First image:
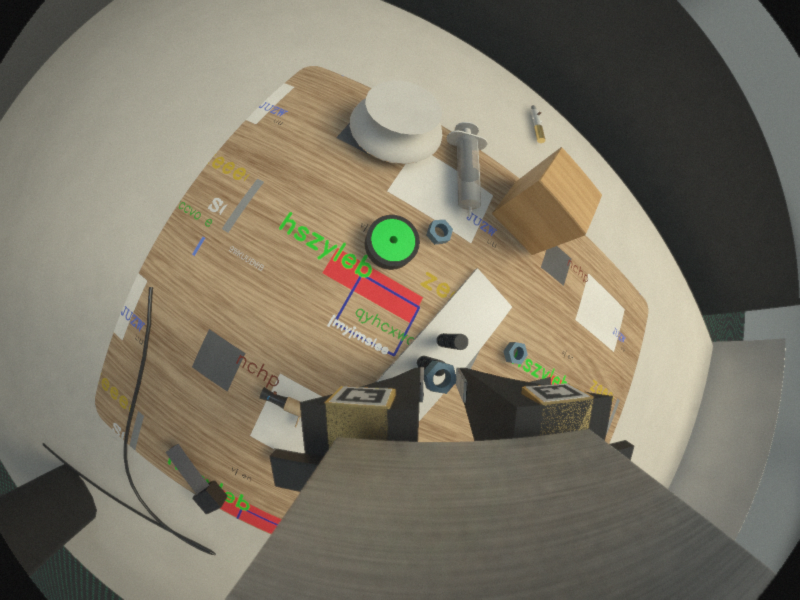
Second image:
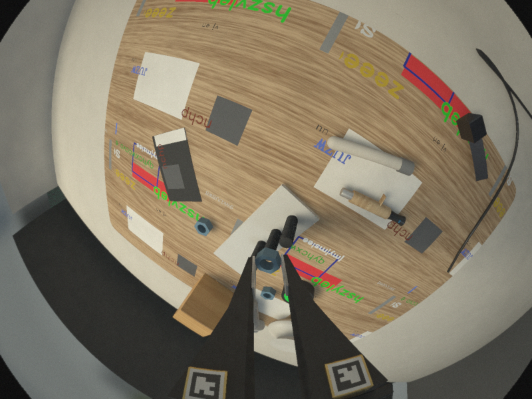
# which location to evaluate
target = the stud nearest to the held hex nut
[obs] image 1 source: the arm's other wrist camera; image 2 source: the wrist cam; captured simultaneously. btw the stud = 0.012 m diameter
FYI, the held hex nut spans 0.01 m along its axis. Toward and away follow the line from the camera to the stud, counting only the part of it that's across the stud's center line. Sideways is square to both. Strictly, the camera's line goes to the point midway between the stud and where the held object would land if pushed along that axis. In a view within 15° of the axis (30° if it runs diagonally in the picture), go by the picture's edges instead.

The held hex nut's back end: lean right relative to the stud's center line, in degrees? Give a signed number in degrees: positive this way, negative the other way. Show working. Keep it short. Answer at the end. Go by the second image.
Leading end at [269, 256]
10 mm back along its center line: [266, 264]
If it were straight, that would be at [266, 264]
The difference has a component of 0.3 px left
At about 1.21 px/mm, that's 0.3 / 1.21 = 0.2 mm
Its back end leans asin(0.2 / 10) = 1° that way, so its leading end points right
Answer: -1
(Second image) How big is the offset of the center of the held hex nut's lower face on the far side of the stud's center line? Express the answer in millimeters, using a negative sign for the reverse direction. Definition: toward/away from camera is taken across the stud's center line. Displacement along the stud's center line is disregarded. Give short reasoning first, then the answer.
The second image: leading end at [269, 256], stud at [267, 256]
The first image: leading end at [436, 375], stud at [439, 368]
Let g be the gap along the axis, d the offset away from the second image's camera, and s the offset to the right in the second image
s ≈ 2.2 mm
In the second image it looks -0.4 mm out along the axis: 0.72 g + 0.7 d - 0.01 s = -0.4
In the first image it looks 5.3 mm across the axis (down is positive): -1.0 d + 0.05 s = 5.3
Solving: g = 4.5 mm, d = -5.2 mm
Answer: -5.2
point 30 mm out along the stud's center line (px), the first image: [457, 374]
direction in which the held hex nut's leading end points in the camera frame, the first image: [-0.25, 0.08, 0.97]
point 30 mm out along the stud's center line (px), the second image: [257, 281]
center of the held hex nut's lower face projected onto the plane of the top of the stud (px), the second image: [271, 253]
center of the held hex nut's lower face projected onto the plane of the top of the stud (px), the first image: [434, 374]
